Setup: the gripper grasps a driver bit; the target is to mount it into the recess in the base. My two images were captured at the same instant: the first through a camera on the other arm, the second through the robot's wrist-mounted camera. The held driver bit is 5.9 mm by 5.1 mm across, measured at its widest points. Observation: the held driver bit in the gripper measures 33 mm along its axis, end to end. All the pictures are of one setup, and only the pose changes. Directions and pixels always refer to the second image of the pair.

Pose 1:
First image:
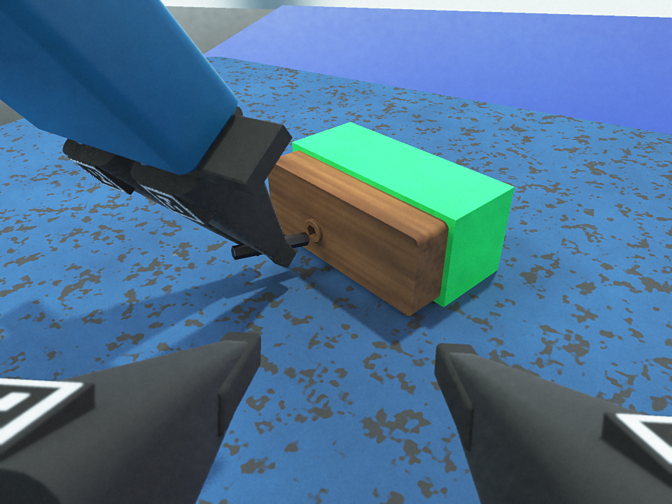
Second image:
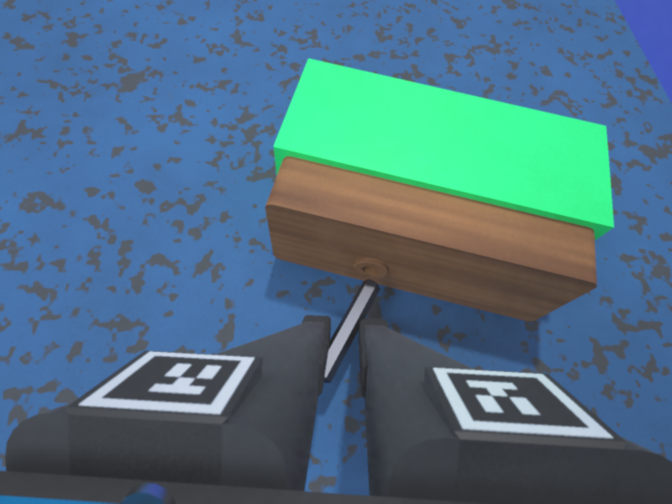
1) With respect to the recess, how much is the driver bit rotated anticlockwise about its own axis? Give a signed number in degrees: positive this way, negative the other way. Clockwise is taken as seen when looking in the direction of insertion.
4

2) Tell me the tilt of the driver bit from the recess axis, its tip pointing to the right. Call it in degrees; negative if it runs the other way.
15

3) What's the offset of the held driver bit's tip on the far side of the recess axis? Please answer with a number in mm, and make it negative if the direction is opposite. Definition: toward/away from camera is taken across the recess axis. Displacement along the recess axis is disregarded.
1.3

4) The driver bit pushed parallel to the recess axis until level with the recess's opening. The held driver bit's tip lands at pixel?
(374, 273)

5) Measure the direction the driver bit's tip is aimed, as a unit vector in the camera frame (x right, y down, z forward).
[0.47, -0.74, 0.48]

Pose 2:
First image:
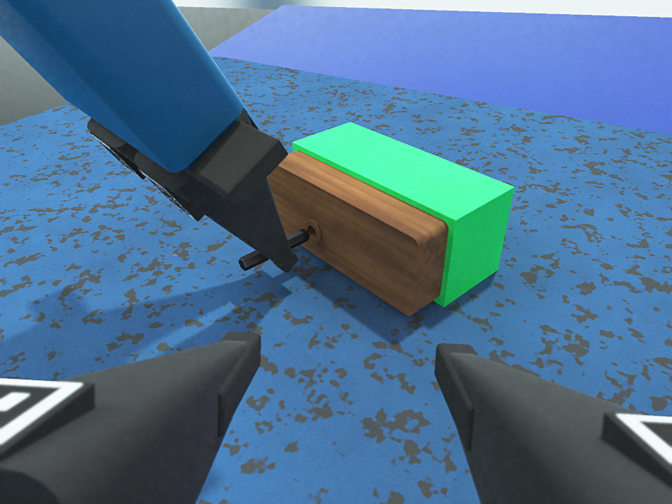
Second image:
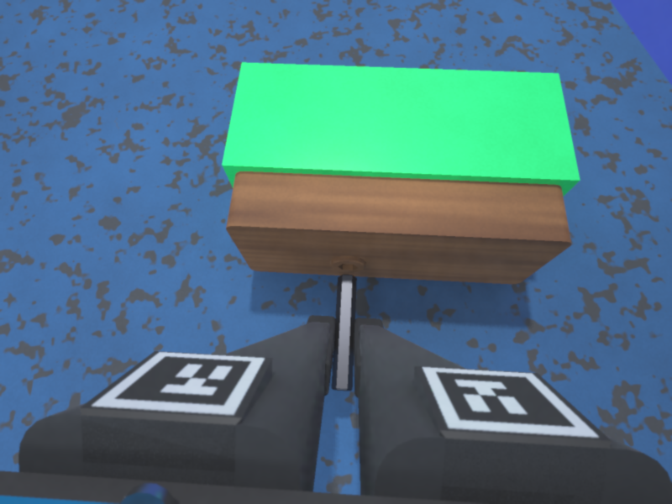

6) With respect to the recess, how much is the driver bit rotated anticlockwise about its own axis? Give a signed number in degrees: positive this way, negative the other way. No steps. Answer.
0

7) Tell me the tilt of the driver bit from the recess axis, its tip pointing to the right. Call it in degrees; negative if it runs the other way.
0

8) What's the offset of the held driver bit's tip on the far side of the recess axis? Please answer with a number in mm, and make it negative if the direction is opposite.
0.0

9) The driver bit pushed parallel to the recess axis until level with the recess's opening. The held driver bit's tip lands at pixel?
(347, 267)

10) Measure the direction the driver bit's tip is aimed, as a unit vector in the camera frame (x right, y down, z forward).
[0.06, -0.93, 0.38]

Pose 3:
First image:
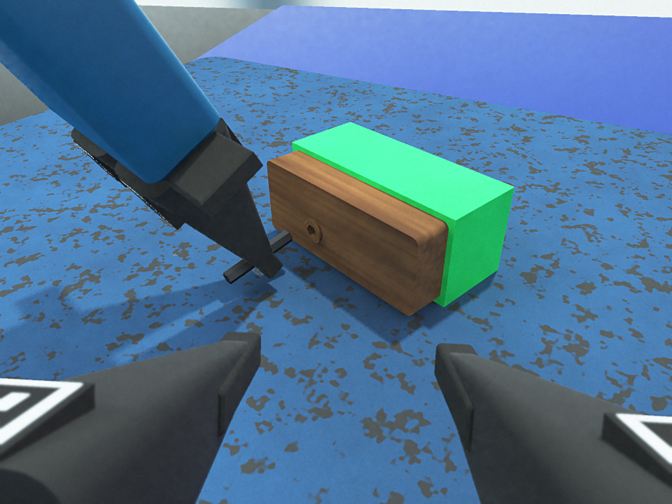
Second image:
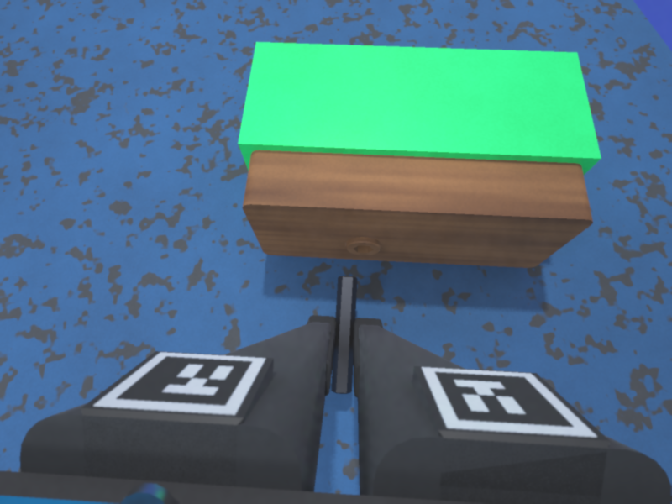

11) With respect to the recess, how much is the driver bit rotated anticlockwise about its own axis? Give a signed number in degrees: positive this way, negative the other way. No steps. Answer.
0

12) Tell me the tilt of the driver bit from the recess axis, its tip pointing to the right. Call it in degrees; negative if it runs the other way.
1

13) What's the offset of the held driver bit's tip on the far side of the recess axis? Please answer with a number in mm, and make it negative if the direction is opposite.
-0.2

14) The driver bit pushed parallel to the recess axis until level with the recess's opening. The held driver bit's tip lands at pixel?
(349, 248)

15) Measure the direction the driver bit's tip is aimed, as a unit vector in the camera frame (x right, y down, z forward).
[0.06, -0.98, 0.17]

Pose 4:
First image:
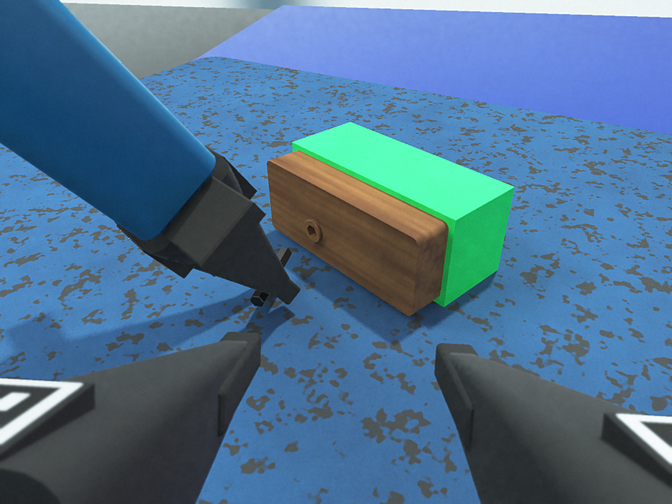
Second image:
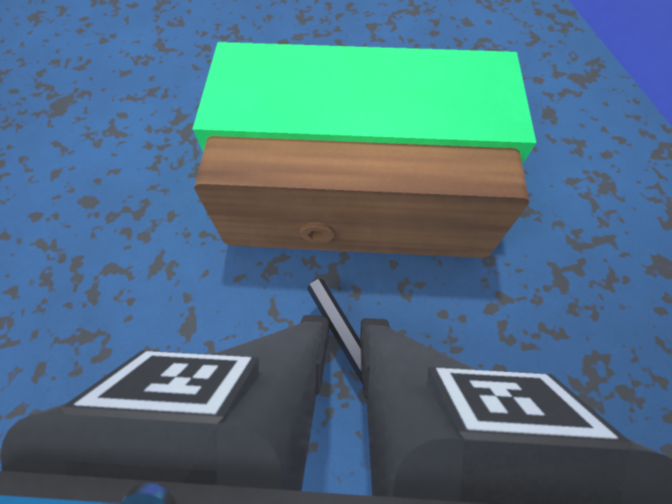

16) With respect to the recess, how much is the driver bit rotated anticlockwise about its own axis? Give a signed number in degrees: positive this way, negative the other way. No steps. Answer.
5

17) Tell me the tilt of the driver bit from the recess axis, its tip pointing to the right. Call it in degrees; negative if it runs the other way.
-33

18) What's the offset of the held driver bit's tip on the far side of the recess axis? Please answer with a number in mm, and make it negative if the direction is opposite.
3.8

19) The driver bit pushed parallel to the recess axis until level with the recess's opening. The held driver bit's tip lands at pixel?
(318, 241)

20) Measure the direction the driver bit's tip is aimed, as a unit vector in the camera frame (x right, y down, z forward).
[-0.50, -0.78, 0.37]

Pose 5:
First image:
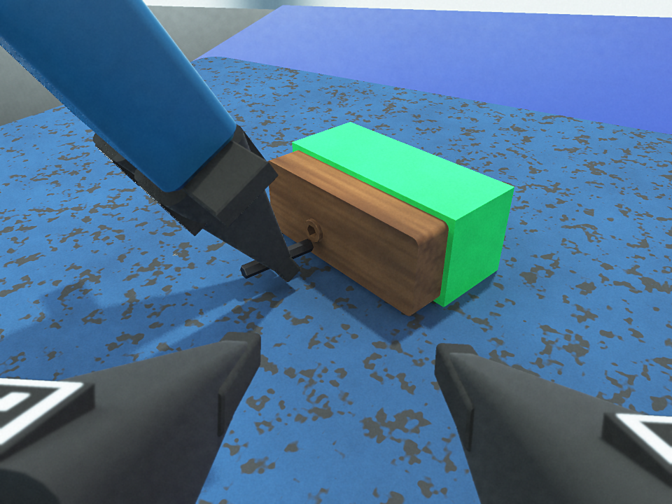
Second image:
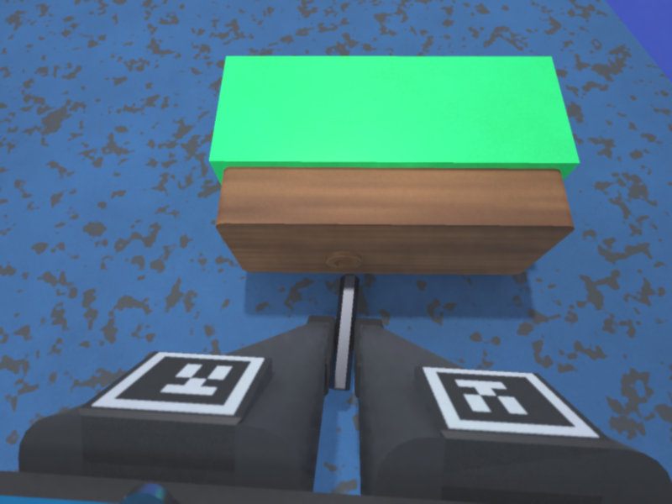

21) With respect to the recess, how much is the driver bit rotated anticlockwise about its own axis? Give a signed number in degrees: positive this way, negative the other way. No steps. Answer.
0

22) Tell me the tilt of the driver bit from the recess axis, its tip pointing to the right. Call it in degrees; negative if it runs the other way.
5

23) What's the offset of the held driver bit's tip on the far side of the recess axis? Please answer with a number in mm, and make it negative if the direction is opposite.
4.8

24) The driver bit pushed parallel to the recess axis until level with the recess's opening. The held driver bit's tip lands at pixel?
(350, 269)

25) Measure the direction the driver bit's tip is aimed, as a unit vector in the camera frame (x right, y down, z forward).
[0.10, -0.92, 0.38]
